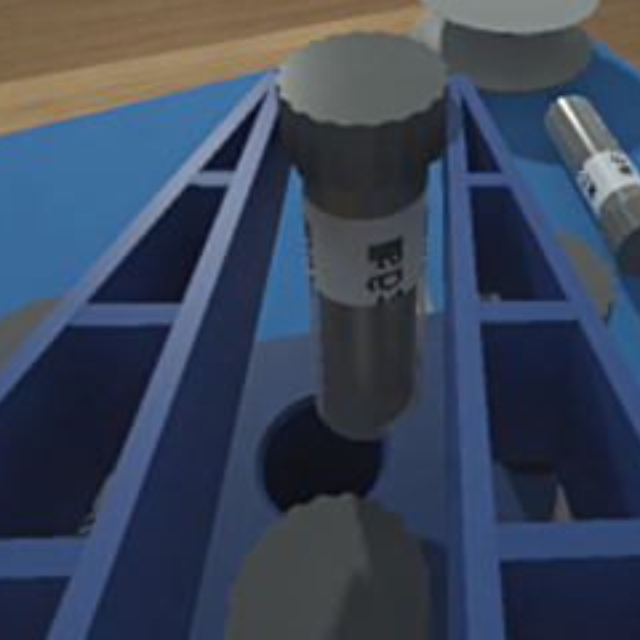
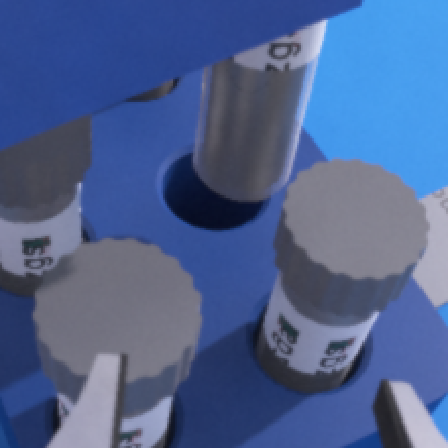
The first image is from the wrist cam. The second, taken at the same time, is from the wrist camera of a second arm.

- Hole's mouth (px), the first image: (323, 453)
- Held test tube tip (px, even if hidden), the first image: (369, 391)
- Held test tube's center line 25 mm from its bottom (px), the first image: (368, 299)
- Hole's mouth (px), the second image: (213, 185)
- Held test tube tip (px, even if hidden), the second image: (241, 165)
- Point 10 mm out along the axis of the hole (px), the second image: (218, 155)
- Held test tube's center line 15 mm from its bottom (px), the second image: (251, 113)
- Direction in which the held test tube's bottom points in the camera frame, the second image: [0.04, 0.62, 0.78]
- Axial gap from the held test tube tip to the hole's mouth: 16.6 mm
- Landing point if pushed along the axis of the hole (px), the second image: (232, 215)
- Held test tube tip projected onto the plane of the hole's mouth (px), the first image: (370, 445)

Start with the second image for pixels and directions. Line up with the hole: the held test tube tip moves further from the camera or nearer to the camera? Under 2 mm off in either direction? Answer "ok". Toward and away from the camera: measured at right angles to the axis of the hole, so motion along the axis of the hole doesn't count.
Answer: Further

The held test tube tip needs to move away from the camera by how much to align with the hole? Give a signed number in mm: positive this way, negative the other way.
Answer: 7.6

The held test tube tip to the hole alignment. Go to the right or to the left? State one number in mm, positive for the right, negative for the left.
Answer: -5.2

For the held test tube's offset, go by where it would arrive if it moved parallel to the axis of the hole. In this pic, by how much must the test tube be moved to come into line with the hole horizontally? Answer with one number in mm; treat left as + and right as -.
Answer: +5.2 mm

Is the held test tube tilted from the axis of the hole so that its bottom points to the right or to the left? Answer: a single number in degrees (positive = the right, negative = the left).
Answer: 0
